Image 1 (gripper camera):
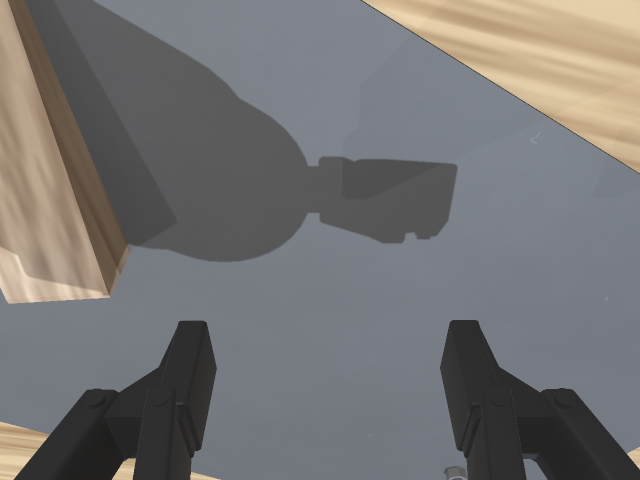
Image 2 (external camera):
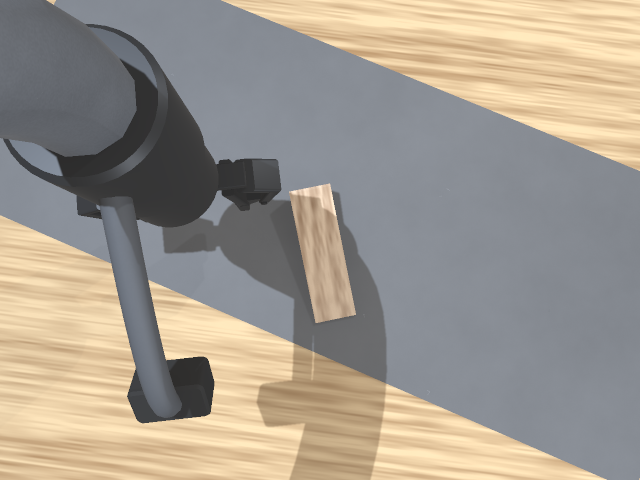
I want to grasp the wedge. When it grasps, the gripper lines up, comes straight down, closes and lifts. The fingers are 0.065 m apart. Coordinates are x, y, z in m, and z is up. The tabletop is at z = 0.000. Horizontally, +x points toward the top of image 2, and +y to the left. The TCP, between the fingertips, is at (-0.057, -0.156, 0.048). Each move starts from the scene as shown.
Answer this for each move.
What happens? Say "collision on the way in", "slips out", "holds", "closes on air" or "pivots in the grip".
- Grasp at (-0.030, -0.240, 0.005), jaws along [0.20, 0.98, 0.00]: slips out
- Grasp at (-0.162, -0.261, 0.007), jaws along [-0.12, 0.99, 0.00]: closes on air
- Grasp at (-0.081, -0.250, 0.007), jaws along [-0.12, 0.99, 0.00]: holds
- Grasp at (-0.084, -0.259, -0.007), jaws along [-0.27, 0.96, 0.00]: collision on the way in
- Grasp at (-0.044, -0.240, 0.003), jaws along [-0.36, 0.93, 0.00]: holds
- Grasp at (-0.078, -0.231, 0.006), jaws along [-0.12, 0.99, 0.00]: collision on the way in
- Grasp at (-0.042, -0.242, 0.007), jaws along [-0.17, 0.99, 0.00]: holds
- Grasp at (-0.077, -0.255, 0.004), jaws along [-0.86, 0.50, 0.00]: collision on the way in
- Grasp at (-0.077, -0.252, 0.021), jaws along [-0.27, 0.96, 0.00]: closes on air
